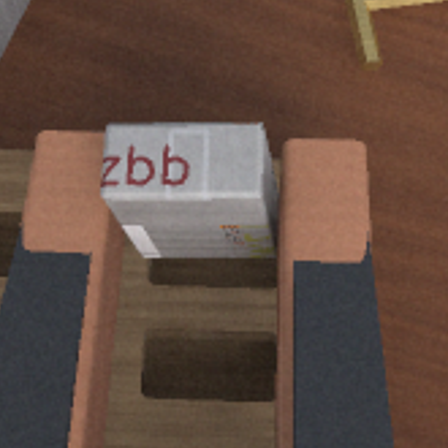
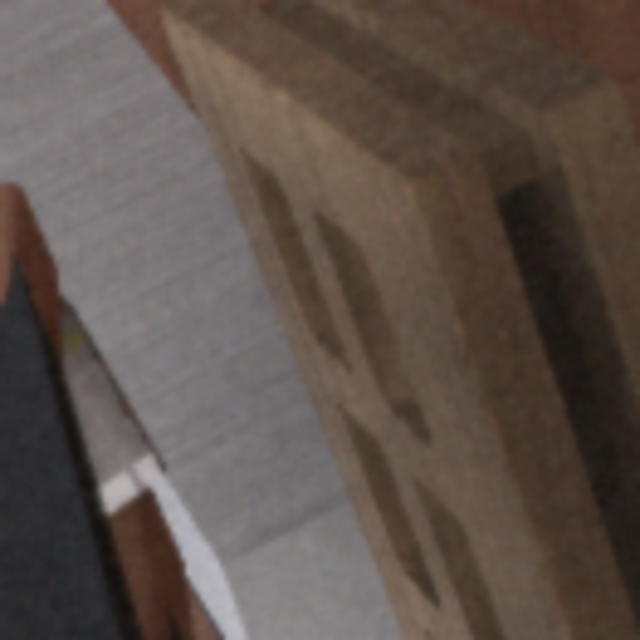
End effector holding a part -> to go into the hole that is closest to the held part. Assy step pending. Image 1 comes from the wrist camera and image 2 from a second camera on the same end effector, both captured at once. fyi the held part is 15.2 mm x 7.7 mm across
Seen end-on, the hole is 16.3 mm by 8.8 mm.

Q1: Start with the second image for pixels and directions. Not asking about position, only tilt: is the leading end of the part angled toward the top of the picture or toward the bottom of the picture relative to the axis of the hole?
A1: up

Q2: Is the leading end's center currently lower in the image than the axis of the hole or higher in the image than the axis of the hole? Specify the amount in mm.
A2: lower, 1.0 mm

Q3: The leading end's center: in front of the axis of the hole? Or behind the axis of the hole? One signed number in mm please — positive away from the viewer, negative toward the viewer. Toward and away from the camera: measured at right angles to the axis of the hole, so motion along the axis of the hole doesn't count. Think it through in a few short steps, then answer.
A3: The second image: leading end at (105, 372), hole at (295, 260)
The first image: leading end at (210, 226), hole at (214, 253)
Let g be the gap along the axis, d the offset away from the second image's camera, and s the offset downward in the second image
s ≈ 1.0 mm
In the second image it looks 15.2 mm out along the axis: 0.98 g + 0.2 d = 15.2
In the first image it looks 3.0 mm out along the axis: 0.32 g + 0.89 d - 0.33 s = 3.0
Solving: g = 15.9 mm, d = -2.0 mm
=> -2.0
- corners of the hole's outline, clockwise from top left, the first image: (151, 218), (280, 222), (279, 289), (146, 284)
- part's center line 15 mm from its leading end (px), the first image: (191, 180)
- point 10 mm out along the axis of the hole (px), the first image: (212, 226)
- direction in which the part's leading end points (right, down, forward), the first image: [0.08, 0.47, 0.88]
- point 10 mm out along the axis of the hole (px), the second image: (171, 323)
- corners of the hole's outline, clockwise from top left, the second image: (236, 144), (279, 178), (355, 378), (310, 335)
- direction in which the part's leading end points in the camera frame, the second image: [0.83, -0.55, 0.08]
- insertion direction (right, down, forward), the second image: [0.89, -0.44, 0.08]
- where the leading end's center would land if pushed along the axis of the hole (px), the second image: (307, 270)
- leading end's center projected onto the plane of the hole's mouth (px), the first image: (213, 270)

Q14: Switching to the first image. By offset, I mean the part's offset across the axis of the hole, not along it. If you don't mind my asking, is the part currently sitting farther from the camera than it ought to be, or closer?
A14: closer

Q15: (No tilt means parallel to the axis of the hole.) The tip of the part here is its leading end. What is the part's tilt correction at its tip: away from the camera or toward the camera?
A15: The tip needs 2° toward the camera.

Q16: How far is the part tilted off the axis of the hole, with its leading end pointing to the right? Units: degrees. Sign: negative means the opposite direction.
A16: 6

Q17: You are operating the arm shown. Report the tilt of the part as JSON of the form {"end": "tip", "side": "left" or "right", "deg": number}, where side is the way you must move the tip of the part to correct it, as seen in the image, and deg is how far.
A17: {"end": "tip", "side": "left", "deg": 6}
